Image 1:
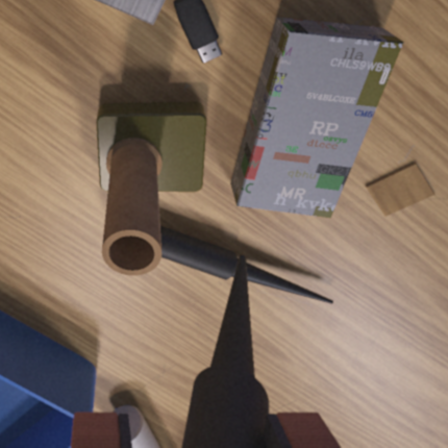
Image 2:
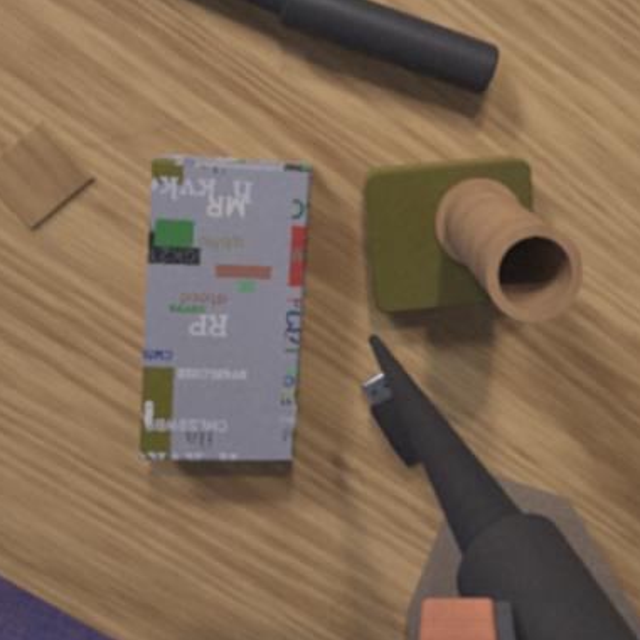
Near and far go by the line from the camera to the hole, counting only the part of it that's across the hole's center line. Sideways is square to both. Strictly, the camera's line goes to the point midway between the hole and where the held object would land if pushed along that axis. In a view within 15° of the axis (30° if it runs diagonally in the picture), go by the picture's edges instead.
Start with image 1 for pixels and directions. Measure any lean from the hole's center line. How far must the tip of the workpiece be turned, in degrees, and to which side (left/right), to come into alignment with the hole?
11 degrees, left
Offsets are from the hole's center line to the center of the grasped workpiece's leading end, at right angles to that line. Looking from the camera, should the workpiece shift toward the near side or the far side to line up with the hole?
Far side
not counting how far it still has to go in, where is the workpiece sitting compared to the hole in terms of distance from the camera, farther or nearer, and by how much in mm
nearer, 2.9 mm
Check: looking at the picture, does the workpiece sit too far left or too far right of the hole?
Too far right
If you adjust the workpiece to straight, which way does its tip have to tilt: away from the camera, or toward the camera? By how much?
Toward the camera, 14 degrees
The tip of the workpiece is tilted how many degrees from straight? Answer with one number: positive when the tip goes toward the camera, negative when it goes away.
-14°
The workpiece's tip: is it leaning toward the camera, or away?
away
